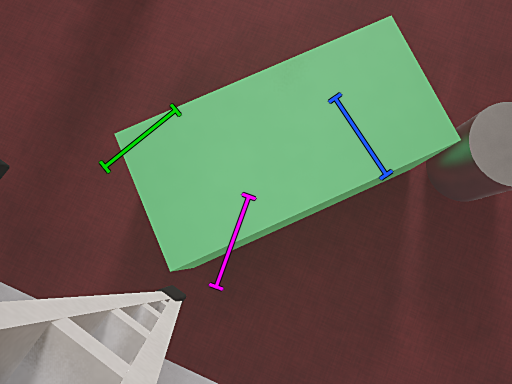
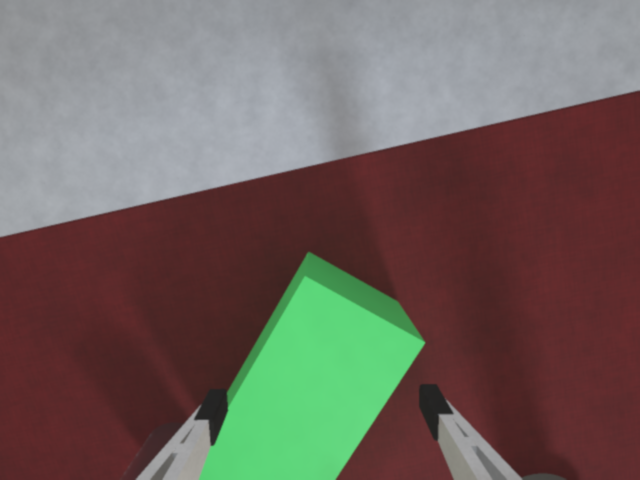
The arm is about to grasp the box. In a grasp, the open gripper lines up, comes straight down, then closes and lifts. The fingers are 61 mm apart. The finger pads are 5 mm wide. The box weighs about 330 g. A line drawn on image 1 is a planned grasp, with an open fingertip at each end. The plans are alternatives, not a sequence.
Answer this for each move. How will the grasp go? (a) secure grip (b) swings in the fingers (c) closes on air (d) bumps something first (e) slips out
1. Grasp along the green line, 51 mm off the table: e
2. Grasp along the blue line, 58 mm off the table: d
